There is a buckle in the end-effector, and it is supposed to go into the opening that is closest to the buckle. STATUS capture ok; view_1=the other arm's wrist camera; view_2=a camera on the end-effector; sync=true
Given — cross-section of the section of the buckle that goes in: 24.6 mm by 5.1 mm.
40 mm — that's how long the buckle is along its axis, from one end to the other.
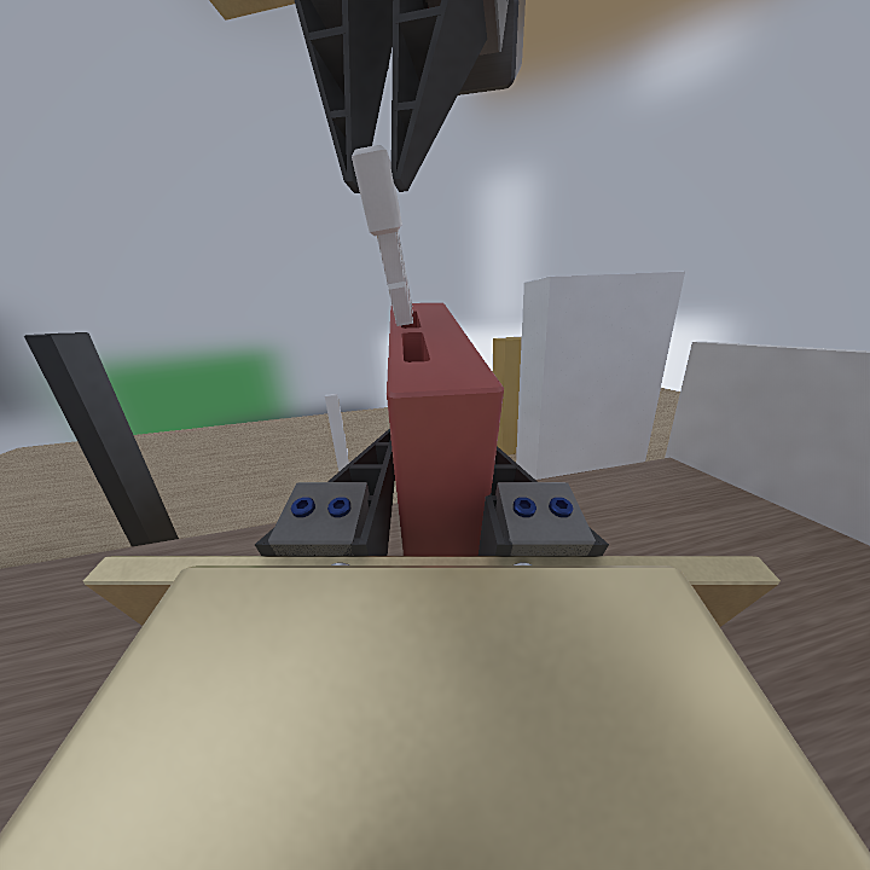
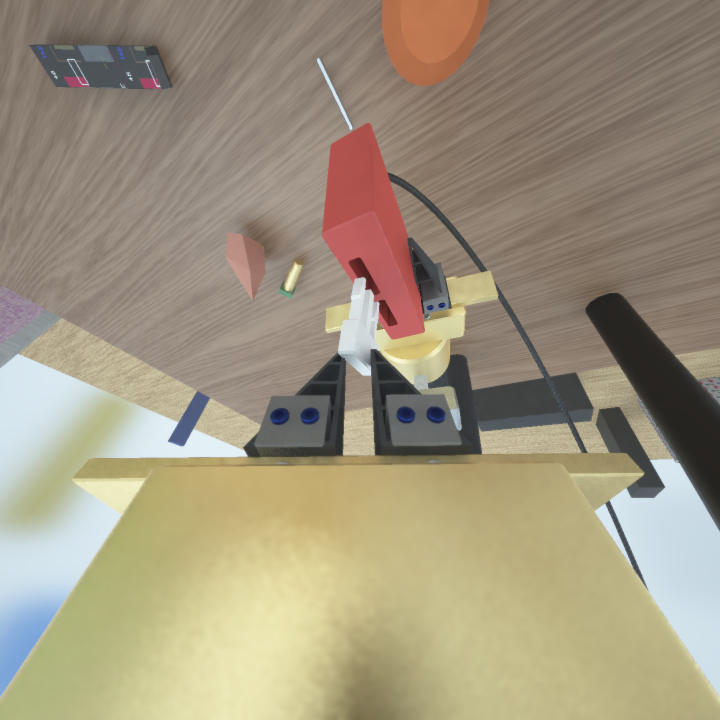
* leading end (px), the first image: (405, 315)
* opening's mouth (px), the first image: (409, 318)
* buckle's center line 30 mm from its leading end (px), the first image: (382, 203)
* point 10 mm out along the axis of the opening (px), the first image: (408, 287)
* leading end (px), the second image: (367, 292)
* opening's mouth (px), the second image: (365, 278)
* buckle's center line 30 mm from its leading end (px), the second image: (360, 346)
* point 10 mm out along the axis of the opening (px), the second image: (365, 294)
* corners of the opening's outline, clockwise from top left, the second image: (347, 261), (360, 256), (381, 293), (369, 296)
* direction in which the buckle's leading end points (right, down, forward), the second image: [0.12, -0.92, 0.36]
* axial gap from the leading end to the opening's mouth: 2.7 mm
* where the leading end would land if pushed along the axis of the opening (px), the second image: (367, 288)
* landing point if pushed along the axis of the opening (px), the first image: (405, 323)
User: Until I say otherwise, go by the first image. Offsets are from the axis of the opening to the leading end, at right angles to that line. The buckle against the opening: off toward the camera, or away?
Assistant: toward the camera
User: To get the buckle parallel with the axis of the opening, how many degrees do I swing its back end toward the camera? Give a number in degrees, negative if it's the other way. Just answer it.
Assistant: -2
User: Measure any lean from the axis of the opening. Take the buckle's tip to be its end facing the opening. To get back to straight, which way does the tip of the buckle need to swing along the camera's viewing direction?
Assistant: Toward the camera
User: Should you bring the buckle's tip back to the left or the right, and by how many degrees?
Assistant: The left, 8°
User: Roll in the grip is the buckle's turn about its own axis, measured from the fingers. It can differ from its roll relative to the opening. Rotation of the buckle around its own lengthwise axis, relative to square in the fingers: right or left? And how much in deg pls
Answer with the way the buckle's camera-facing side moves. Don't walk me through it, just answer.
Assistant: right, 23°
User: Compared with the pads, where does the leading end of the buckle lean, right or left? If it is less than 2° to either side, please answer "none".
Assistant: right
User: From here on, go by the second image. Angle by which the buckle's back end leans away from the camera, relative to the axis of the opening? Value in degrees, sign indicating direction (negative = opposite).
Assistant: 5
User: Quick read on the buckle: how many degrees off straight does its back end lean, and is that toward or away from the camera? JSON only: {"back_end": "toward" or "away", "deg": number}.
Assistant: {"back_end": "away", "deg": 5}
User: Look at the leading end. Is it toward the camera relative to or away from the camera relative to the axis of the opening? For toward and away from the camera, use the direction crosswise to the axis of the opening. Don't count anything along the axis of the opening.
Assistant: away
